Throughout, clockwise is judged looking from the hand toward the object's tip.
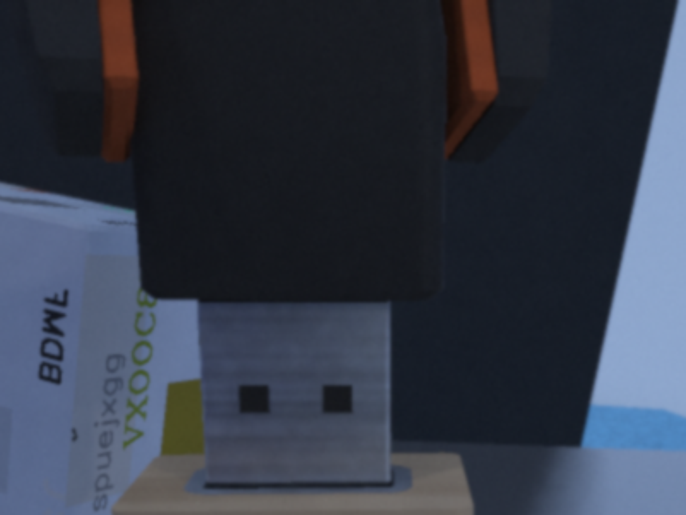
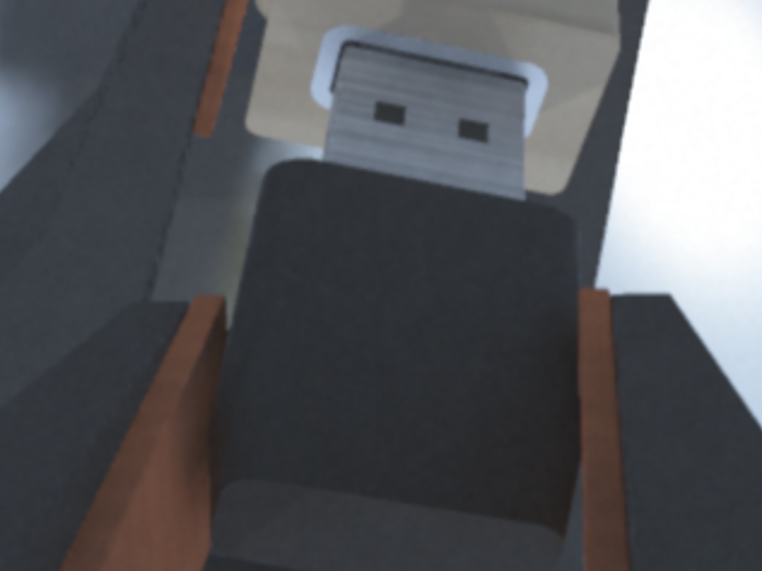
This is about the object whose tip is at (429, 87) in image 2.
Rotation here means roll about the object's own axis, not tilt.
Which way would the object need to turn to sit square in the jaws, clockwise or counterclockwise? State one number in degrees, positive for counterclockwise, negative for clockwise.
+17
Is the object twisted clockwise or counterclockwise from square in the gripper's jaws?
Clockwise
